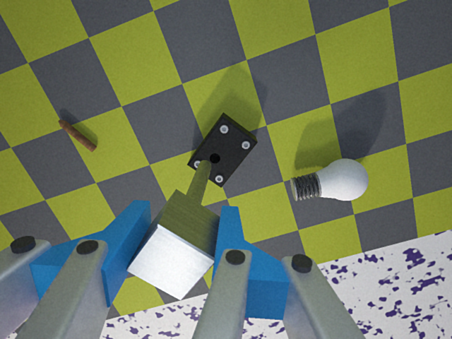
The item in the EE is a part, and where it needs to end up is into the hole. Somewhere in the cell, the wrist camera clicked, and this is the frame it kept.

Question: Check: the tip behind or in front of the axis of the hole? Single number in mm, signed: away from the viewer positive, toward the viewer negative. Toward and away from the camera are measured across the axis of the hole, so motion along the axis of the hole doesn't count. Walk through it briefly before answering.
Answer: Tip at (205, 166), hole at (214, 158)
Gap along the axis ≈ 35.7 mm
Pushed straight in, it lands at (210, 147)
Its miss has a component of 9.8 px toward the viewer
Scale that way ≈ 1.48 px/mm
Offset = 9.8 / 1.48 = 6.6 mm
So: -6.6

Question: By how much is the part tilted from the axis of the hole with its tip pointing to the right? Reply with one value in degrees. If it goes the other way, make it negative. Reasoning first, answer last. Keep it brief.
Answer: Tip at (205, 166)
50 mm back along its center line: (185, 220)
If it were straight, that would be at (189, 217)
The difference has a component of 3.1 px to the left
At about 2.99 px/mm, that's 3.1 / 2.99 = 1.0 mm
Its rear end leans asin(1.0 / 50) = 1° that way, so its tip points to the right
So: 1
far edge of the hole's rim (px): (213, 163)
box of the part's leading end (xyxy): [198, 160, 211, 172]
